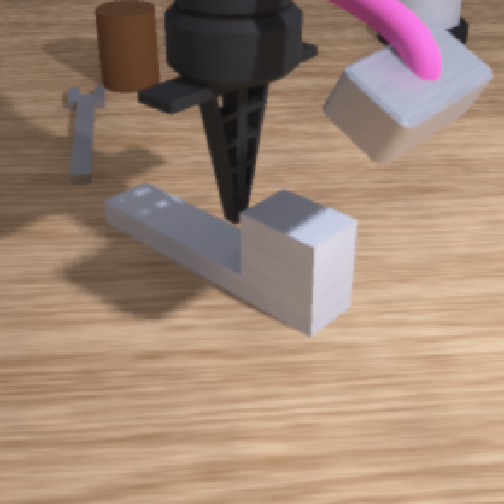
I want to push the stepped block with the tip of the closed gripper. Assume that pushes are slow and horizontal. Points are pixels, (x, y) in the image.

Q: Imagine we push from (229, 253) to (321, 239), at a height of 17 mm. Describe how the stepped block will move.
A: It slides along with almost no turn.
